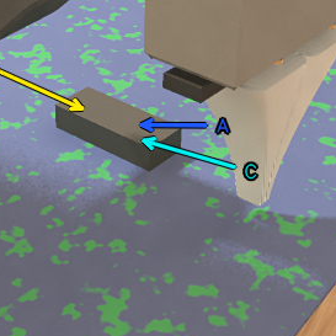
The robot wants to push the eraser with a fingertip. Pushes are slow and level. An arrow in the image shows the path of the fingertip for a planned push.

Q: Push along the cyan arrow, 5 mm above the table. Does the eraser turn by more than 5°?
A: No
